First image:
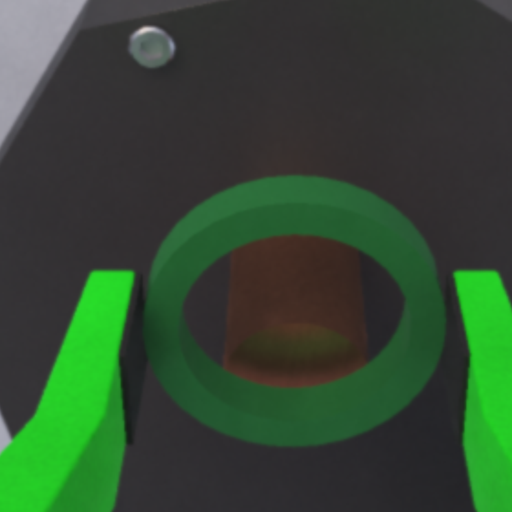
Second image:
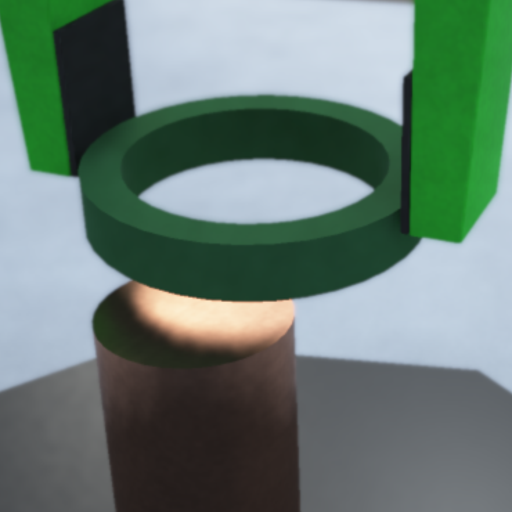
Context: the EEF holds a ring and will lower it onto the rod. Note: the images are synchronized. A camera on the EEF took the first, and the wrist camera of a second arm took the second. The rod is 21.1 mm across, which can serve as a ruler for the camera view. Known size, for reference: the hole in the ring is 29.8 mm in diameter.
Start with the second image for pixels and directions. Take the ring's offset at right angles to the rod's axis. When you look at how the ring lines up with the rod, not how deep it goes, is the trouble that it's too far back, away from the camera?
Yes
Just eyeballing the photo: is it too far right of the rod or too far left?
It's too far right.
